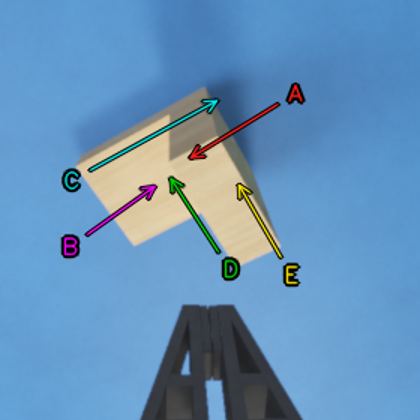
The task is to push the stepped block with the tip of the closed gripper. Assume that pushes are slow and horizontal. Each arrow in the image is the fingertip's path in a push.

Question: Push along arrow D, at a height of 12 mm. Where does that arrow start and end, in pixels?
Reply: From (218, 252) to (171, 178)

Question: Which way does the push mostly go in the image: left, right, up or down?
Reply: up

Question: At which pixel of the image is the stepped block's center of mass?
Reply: (193, 172)

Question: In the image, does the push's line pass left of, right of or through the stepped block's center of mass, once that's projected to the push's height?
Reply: Left of it

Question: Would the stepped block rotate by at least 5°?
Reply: Yes.
